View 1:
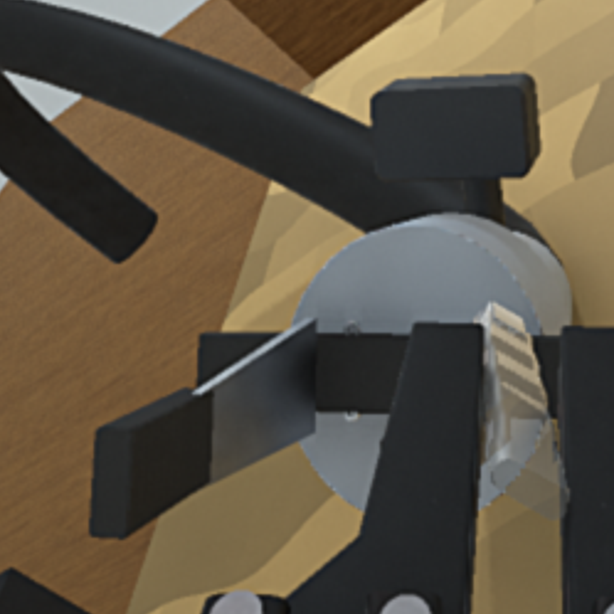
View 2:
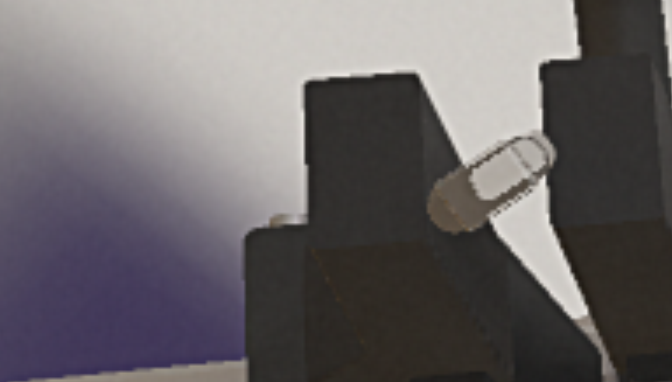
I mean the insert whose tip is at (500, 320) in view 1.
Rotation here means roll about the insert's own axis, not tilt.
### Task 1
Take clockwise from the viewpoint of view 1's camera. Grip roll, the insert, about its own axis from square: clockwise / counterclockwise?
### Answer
clockwise
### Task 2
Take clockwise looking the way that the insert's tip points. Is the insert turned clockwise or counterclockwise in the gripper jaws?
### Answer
clockwise
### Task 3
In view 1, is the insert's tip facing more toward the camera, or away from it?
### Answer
away
